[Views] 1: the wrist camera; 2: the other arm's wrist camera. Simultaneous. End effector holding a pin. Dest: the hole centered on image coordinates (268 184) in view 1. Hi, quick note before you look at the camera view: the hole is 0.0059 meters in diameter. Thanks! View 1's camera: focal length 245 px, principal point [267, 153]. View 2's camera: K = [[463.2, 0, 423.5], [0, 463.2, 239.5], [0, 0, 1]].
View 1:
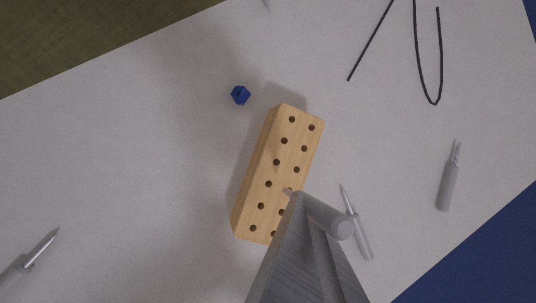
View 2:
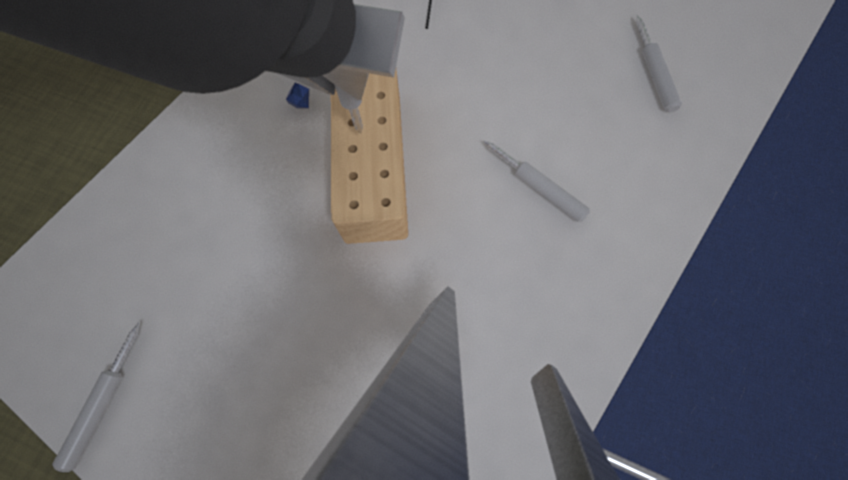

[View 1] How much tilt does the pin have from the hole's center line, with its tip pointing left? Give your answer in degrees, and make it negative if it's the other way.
-1
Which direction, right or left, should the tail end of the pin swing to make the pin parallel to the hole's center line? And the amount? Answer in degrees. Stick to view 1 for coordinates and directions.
Right, 1°
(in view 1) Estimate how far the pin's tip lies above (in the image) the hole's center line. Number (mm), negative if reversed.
-1.5
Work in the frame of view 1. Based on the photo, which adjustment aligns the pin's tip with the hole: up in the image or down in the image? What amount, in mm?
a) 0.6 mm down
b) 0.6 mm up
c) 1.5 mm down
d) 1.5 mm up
d
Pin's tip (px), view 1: [282, 188]
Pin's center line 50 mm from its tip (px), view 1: [309, 206]
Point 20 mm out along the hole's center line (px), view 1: [275, 188]
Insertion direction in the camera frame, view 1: [-0.25, -0.05, 0.97]
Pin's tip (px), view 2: [360, 133]
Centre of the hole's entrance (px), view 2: [352, 148]
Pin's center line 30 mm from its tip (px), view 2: [352, 103]
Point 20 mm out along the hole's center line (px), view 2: [346, 131]
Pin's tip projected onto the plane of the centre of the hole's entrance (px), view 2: [364, 146]
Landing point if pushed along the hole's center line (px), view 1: [277, 185]
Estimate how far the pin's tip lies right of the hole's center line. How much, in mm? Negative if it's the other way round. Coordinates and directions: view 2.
7.5
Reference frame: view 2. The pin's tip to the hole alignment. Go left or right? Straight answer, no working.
Left
